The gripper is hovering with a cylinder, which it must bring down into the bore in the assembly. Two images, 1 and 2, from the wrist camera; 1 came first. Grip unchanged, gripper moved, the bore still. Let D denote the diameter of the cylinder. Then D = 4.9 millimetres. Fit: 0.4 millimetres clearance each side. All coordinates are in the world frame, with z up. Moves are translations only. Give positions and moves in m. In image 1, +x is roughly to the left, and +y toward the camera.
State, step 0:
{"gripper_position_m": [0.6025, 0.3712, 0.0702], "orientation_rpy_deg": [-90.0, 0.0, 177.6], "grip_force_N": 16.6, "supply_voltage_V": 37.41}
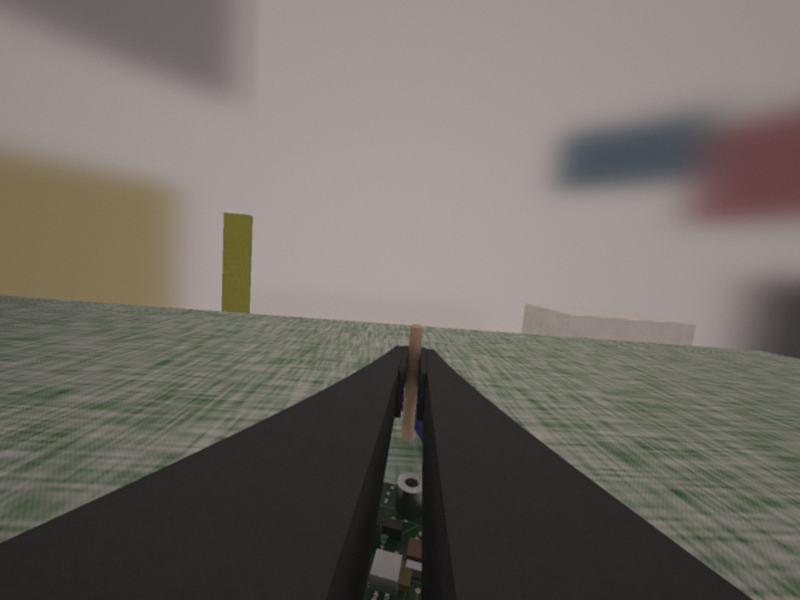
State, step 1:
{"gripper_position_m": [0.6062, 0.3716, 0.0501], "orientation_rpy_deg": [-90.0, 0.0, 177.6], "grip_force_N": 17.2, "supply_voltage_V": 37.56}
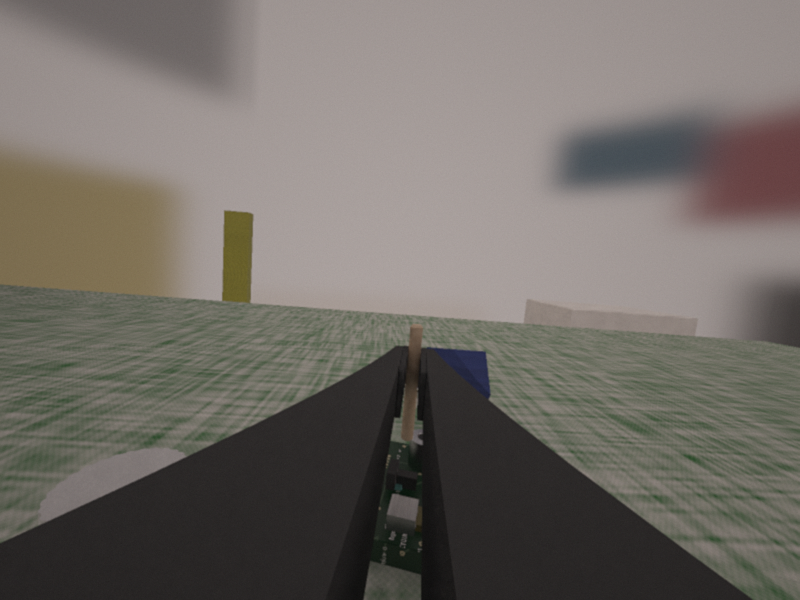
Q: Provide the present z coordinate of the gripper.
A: 0.0501 m
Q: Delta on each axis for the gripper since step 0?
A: [0.0037, 0.0004, -0.0201]
